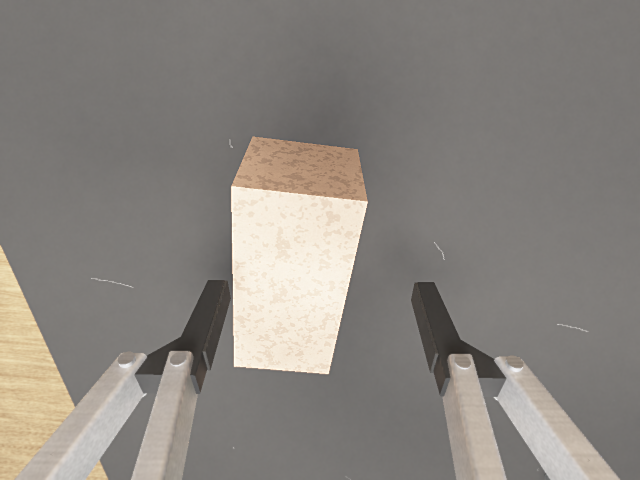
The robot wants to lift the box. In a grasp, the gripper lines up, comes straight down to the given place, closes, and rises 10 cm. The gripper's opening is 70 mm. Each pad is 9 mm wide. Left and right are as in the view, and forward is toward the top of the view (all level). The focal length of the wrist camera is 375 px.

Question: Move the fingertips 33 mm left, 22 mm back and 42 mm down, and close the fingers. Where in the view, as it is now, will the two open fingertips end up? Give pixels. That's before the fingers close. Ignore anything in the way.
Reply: [188, 263] and [325, 264]

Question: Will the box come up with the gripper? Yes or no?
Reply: No

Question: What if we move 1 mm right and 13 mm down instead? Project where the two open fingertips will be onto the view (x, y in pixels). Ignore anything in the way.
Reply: [237, 267] and [408, 269]

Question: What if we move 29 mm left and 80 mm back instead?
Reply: [193, 404] and [331, 406]

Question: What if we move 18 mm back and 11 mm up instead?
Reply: [229, 344] and [410, 345]

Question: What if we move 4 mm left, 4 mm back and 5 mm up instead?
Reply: [218, 305] and [403, 307]

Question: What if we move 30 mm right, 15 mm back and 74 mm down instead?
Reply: [312, 218] and [436, 219]

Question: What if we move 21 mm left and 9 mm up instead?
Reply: [166, 306] and [358, 308]

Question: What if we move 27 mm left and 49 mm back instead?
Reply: [185, 367] and [337, 369]

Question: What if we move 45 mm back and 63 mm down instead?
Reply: [262, 271] and [380, 272]
